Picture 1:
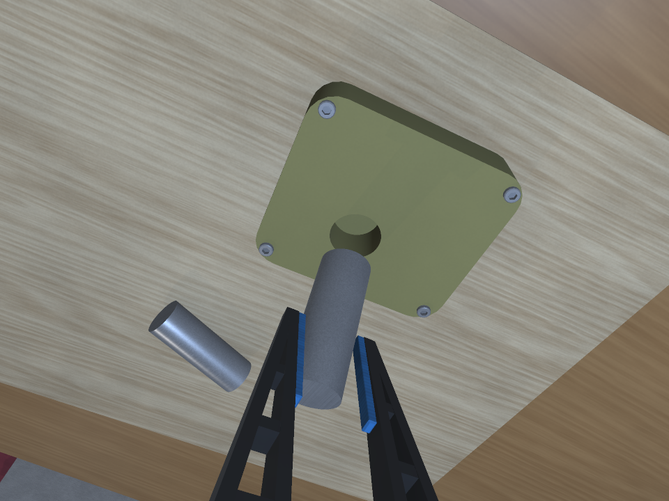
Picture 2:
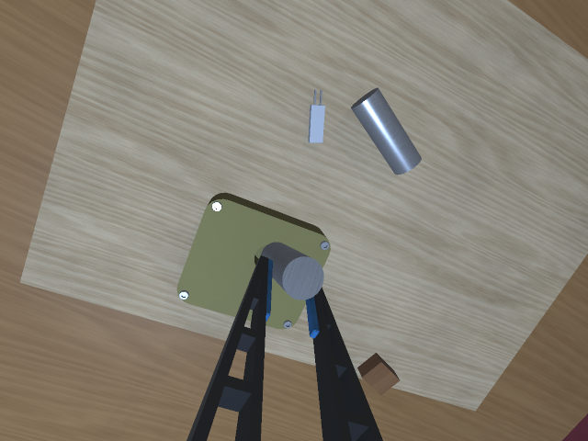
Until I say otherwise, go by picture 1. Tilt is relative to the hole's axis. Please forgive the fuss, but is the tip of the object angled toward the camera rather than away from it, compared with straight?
Yes

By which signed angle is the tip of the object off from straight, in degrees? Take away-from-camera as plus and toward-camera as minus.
-14°

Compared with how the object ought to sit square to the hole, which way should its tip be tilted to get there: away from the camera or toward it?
Away from the camera

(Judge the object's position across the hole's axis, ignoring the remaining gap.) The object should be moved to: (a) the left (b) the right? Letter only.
b

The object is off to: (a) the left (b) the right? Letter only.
a

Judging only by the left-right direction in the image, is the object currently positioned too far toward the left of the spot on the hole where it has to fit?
Yes

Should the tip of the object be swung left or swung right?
It should be swung left.

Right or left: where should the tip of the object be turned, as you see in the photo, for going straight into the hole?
left

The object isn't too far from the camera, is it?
Yes, it is.

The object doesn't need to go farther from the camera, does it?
No, it doesn't.
